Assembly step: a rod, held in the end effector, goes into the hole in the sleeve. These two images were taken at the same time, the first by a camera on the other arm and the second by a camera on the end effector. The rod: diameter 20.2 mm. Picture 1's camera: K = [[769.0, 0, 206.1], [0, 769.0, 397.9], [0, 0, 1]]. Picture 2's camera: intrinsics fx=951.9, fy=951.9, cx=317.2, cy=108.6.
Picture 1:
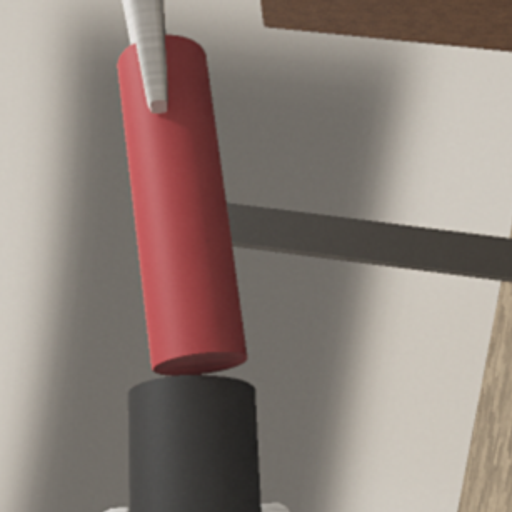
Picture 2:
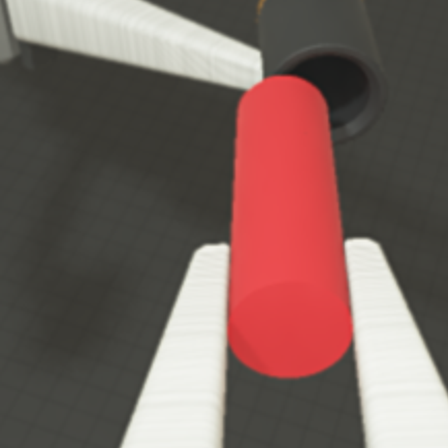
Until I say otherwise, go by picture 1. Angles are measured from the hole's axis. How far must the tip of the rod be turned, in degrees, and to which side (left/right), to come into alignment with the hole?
5 degrees, left
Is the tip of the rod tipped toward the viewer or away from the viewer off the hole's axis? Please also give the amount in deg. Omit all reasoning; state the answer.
away, 3°
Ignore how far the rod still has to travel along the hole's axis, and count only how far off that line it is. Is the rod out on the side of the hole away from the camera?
No
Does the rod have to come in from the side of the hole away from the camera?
No
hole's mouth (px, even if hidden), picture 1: [191, 391]
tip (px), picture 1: [200, 364]
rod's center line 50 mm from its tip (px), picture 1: [172, 146]
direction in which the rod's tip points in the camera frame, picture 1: [0.12, 0.98, -0.18]
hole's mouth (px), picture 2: [326, 98]
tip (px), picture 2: [282, 115]
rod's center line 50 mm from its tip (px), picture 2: [287, 252]
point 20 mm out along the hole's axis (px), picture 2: [336, 150]
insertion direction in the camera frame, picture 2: [-0.09, -0.56, 0.82]
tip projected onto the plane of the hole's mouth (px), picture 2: [282, 108]
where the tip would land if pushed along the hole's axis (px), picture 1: [200, 379]
